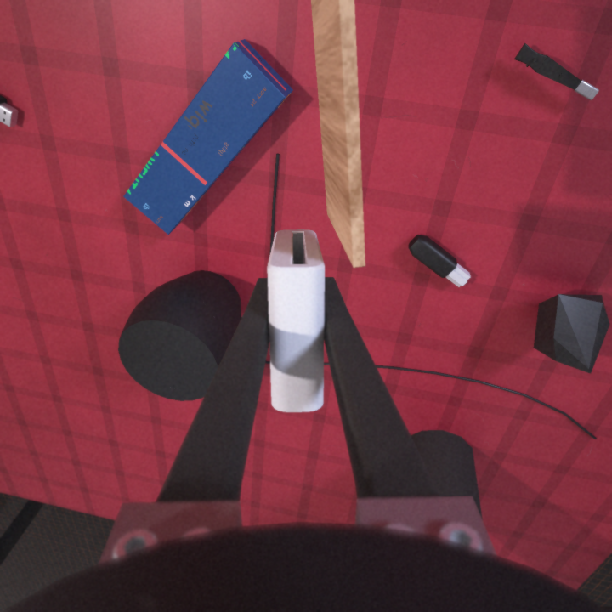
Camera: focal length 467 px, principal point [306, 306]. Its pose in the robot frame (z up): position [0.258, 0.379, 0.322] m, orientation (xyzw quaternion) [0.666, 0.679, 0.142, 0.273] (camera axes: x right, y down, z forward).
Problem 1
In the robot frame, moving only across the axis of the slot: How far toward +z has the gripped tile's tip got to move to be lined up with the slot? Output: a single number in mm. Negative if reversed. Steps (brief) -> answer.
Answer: Move to the right ≈ -13.5 mm, along [0.03, 0.99, -0.15]
Move further from the camera ≈ 5.1 mm, along [0.27, -0.16, -0.95]
z: -13.5 × -0.15 + 5.1 × -0.95 = -2.8 mm
Answer: -2.8
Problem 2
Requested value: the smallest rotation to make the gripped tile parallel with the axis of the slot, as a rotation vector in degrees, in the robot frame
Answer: [1, -9, -3]
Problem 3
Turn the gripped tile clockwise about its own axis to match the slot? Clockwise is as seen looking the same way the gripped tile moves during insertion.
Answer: yes
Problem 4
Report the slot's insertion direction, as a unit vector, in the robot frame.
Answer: [0.96, 0.02, 0.27]
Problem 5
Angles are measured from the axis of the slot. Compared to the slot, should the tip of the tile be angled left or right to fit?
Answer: Left.
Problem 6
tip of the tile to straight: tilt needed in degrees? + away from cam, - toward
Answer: -8°
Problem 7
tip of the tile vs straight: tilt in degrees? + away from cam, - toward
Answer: +8°
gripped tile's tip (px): [343, 236]
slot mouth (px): [298, 245]
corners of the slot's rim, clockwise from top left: [293, 231], [302, 231], [305, 263], [292, 263]
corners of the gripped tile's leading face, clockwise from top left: [327, 214], [336, 213], [365, 266], [353, 268]
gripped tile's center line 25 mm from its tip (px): [337, 148]
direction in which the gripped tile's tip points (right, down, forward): [0.09, 0.89, 0.45]
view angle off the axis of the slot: 79°
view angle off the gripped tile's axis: 72°
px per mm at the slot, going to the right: 3.2
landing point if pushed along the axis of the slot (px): [343, 248]
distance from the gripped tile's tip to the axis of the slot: 14.4 mm
